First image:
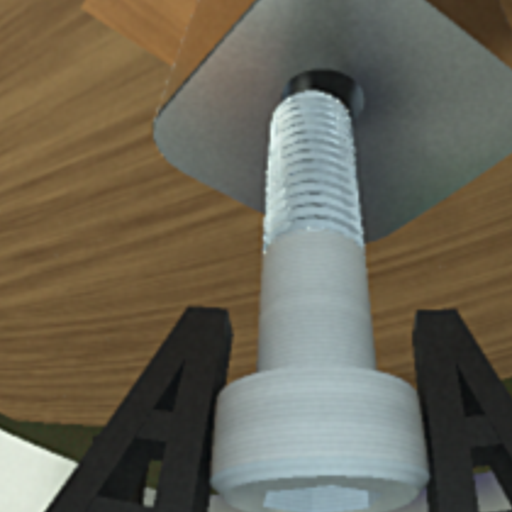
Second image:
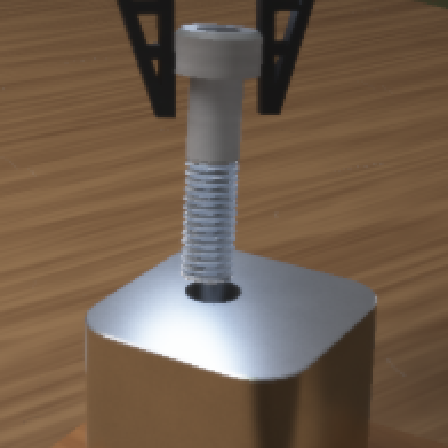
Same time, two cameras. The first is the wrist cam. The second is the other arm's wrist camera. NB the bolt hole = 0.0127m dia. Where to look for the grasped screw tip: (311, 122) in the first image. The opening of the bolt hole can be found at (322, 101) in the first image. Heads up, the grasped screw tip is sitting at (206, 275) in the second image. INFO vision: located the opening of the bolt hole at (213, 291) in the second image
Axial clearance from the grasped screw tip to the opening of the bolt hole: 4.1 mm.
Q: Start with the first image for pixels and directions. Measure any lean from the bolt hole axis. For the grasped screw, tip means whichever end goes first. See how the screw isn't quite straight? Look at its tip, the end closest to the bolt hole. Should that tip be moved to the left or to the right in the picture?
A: Right
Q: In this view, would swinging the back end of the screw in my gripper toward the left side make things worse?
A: No
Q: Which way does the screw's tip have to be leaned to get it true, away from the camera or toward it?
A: Toward
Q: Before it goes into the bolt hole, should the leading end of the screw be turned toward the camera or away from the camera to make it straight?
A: toward
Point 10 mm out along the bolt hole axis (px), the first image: (320, 148)
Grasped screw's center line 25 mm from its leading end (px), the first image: (313, 252)
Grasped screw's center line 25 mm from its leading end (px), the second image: (212, 164)
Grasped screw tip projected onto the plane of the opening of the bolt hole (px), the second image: (206, 292)
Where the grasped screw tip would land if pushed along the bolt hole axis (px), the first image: (312, 103)
